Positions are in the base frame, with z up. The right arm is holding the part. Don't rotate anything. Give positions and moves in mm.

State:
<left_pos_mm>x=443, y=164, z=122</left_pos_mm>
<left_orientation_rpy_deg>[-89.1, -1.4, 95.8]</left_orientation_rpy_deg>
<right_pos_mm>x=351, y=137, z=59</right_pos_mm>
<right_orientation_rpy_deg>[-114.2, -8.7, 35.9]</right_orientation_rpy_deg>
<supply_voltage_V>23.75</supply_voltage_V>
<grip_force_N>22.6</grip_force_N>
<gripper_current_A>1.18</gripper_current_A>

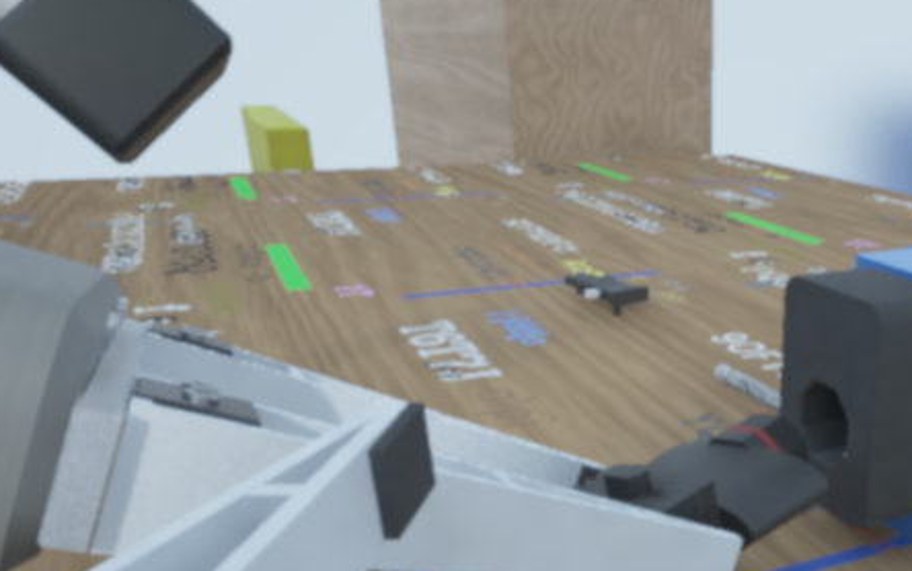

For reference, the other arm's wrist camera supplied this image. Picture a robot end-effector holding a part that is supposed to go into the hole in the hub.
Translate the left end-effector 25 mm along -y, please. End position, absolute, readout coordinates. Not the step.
x=443, y=139, z=122
